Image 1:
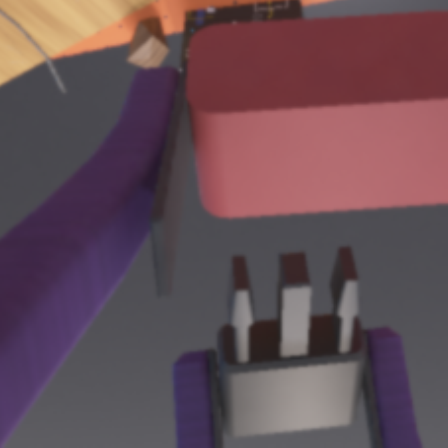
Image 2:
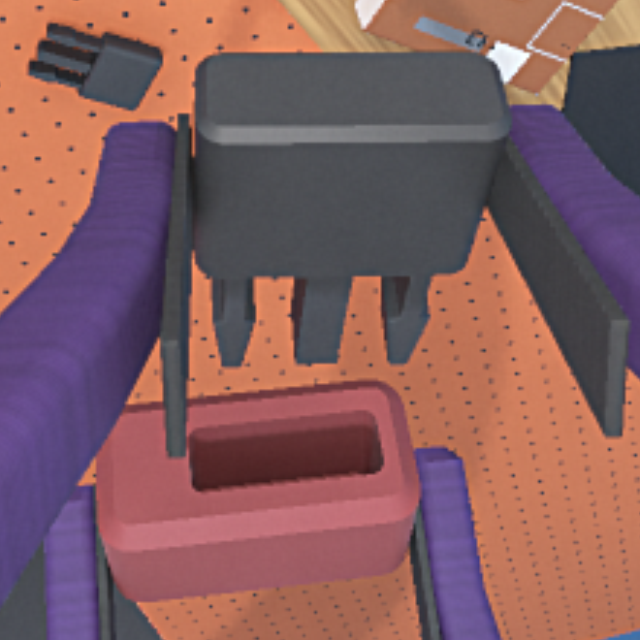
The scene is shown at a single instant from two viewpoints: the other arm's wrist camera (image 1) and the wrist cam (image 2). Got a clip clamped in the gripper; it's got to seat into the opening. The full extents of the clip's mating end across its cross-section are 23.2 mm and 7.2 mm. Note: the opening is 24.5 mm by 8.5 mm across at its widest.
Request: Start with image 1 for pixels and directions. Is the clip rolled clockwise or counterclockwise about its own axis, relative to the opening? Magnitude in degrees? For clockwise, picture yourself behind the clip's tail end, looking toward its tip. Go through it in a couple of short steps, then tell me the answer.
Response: Across its tip, its midline runs from [233, 273] to [354, 262]
Matched to the opening, that would run from [233, 270] to [355, 266]
So it's rolled about 4° clockwise
Final answer: 4 degrees clockwise

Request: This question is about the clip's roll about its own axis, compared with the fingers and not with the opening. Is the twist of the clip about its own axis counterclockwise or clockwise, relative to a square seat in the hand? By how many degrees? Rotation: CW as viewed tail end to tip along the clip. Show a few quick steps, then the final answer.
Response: Across its tip, its midline runs from [233, 273] to [354, 262]
Square in the fingers, that would run from [233, 273] to [354, 262]
So it's rolled about 0°
Final answer: 0 degrees

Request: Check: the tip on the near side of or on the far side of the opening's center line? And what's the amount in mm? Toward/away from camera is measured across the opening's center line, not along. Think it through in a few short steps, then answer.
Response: Image 1: tip at [294, 268], opening at [312, 172]
Image 2: tip at [312, 336], opening at [285, 450]
Let g be the gap along the axis, d the offset away from image 1's camera, and s the offset to the right in image 1
s ≈ -3.3 mm
In image 1 it looks 15.8 mm out along the axis: 0.68 g - 0.73 d - 0.01 s = 15.8
In image 2 it looks 12.2 mm out along the axis: 0.39 g + 0.9 d - 0.18 s = 12.2
Solving: g = 25.3 mm, d = 1.9 mm
Final answer: 1.9 mm to the far side

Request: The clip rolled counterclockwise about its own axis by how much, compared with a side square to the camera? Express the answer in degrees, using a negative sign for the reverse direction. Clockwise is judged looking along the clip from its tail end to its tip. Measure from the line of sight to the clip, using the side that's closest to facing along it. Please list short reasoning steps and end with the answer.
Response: Across its tip, its midline runs from [233, 273] to [354, 262]
Square to the camera, that would run from [233, 264] to [355, 271]
So it's rolled about 10° clockwise
Final answer: -10

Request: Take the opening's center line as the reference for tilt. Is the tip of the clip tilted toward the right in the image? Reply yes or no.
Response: yes

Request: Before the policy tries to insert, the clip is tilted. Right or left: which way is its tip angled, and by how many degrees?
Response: Right, 3 degrees

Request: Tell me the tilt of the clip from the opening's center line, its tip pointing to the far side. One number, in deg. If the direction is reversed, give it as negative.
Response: 0
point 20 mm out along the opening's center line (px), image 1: [313, 257]
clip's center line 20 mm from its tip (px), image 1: [291, 337]
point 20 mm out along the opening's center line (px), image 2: [286, 378]
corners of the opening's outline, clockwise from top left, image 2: [186, 428], [374, 408], [386, 472], [191, 494]
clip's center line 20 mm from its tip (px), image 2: [328, 240]
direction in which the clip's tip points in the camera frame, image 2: [-0.04, 0.68, 0.73]
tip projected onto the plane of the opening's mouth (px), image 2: [308, 431]
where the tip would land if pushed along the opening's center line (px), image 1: [289, 163]

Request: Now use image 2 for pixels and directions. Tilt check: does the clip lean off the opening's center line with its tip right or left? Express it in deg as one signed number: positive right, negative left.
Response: -3
